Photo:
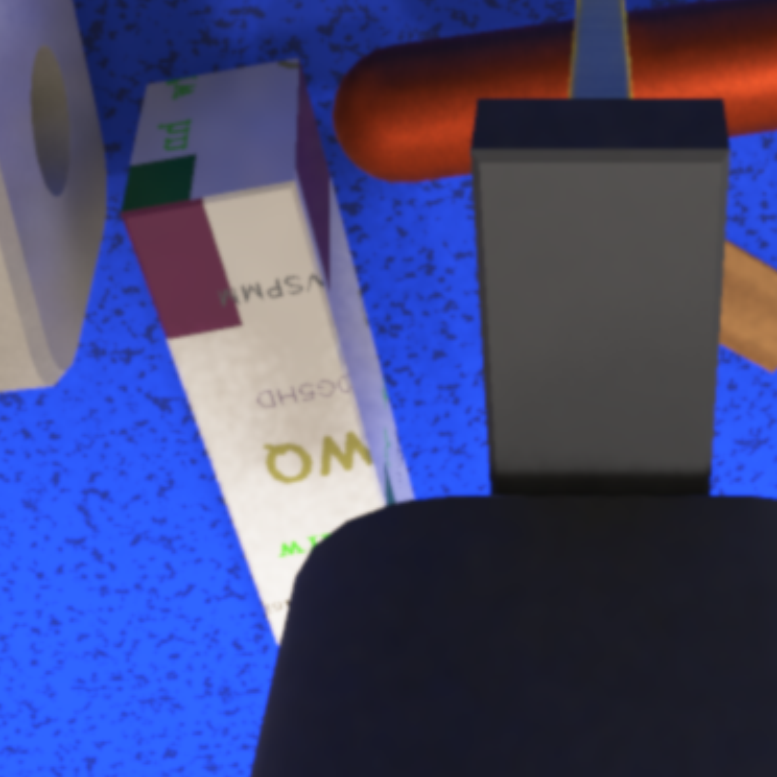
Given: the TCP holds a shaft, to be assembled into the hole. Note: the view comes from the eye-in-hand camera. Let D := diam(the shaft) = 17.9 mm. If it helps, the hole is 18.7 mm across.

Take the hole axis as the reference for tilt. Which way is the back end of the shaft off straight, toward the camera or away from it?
Toward the camera, by 7°.
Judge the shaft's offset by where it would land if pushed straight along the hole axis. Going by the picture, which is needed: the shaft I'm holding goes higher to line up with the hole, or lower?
higher
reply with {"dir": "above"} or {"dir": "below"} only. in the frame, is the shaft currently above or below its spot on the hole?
{"dir": "below"}
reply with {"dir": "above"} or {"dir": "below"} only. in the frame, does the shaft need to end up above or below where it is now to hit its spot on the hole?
{"dir": "above"}
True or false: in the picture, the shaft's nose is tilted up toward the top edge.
False
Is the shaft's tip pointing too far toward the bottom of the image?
Yes
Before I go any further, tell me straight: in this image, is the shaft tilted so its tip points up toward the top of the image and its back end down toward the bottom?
No
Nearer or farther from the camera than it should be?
farther
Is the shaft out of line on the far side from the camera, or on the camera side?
On the far side from the camera, 2 mm.
